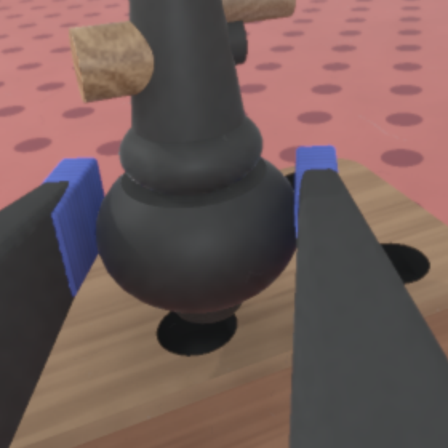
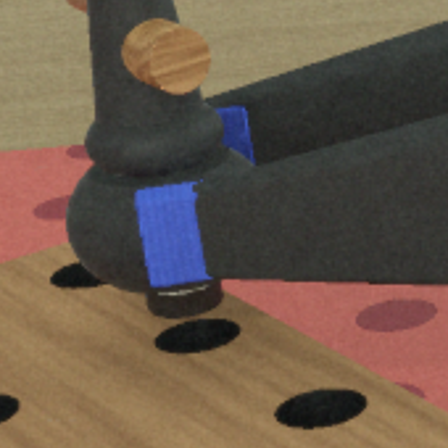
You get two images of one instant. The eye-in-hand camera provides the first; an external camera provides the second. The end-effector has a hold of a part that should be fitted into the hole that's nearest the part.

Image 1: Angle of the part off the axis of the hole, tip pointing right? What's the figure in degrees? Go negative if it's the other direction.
-1

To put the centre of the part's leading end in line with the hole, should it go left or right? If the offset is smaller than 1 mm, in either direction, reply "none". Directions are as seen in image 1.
Left
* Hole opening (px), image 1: (197, 326)
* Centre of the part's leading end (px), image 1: (208, 300)
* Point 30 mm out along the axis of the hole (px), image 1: (177, 188)
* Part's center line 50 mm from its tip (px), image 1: (180, 40)
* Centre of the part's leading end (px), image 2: (186, 304)
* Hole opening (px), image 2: (197, 335)
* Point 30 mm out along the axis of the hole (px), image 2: (168, 179)
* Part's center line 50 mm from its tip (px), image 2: (135, 35)
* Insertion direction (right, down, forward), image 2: [0.08, 0.90, 0.43]
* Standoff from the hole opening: 0.53 cm
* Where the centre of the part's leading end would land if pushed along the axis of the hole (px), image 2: (191, 331)
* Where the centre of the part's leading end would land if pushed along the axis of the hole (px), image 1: (211, 322)
